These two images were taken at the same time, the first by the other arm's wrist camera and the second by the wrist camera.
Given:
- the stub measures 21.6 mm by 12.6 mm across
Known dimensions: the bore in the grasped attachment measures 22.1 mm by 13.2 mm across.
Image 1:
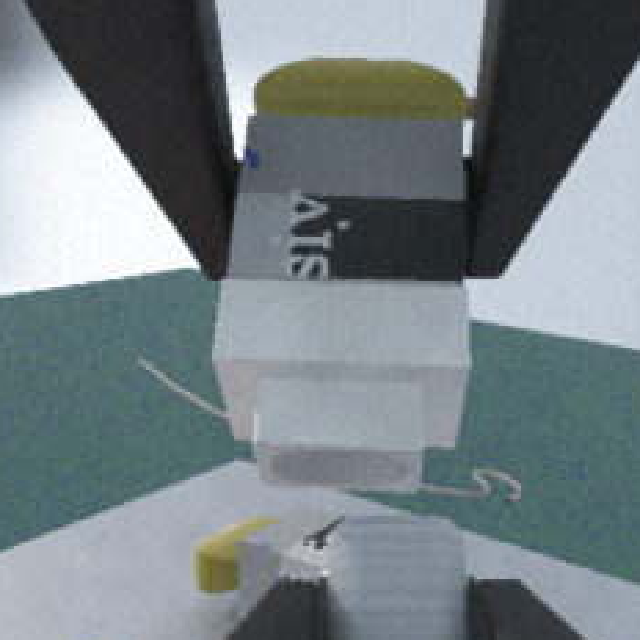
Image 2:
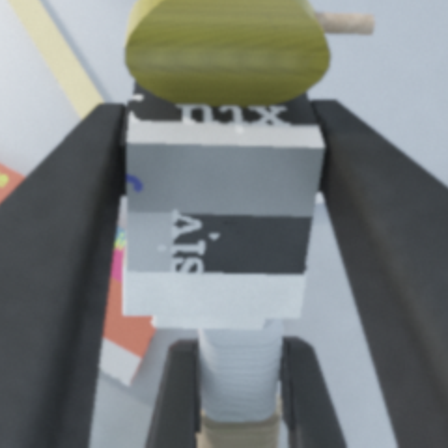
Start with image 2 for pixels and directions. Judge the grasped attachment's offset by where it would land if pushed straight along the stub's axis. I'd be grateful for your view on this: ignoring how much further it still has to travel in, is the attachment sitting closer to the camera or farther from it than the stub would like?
closer
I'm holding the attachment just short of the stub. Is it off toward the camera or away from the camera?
It's off toward the camera.
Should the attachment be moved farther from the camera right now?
Yes
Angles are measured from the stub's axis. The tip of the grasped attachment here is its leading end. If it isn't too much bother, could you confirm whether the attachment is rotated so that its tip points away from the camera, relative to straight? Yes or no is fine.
No
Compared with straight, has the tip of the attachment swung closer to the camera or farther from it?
closer
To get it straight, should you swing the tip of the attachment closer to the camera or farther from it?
farther
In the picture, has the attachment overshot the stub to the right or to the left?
It has overshot to the left.
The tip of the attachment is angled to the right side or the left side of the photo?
It is angled to the left side.
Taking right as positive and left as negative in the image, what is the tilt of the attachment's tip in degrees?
-3°
